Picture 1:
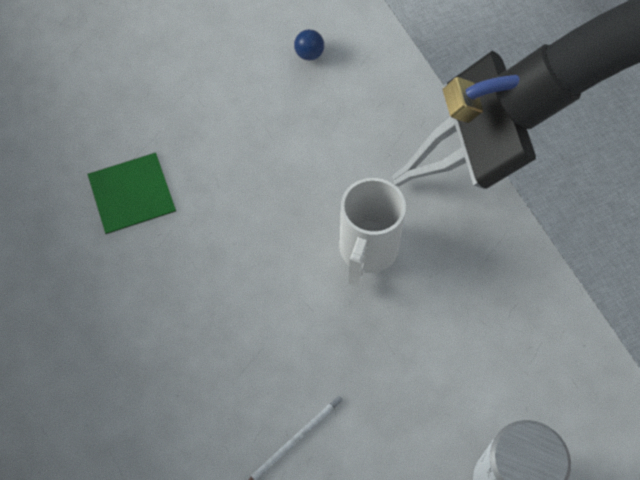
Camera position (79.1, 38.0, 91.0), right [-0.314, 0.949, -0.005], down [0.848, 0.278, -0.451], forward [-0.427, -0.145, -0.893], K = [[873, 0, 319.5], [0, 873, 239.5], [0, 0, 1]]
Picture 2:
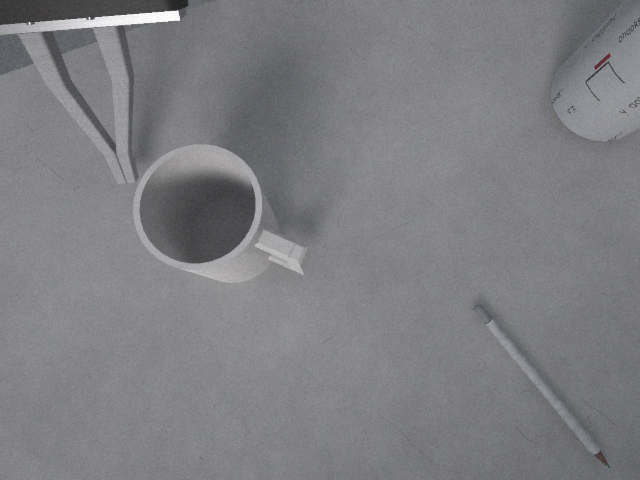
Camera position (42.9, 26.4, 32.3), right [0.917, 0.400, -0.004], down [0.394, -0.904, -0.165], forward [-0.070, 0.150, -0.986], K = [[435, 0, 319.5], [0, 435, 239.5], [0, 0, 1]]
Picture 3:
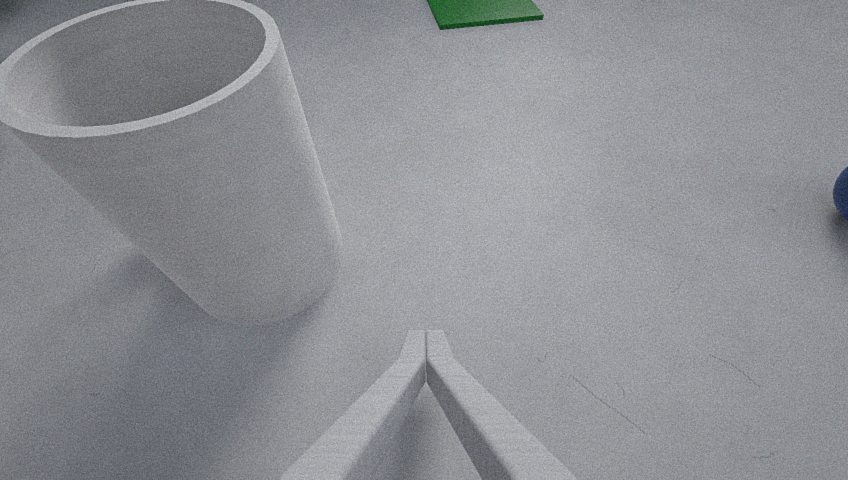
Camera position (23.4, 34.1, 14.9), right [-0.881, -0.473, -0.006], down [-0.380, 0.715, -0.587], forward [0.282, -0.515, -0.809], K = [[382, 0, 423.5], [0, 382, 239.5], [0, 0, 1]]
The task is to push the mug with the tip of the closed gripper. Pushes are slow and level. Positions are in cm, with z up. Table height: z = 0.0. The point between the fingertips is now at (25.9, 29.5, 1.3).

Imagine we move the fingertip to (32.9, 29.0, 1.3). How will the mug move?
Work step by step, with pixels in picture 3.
The push goes from (425, 341) to (286, 256).
In picture 3, it goes mostly left.
The center of mass is at (218, 187). Projected to the push's height, it's at (247, 234).
The push's line passes through the center of mass.
Pushing left, through the center of mass, slides it with almost no turn.
Answer: It slides along with almost no turn.
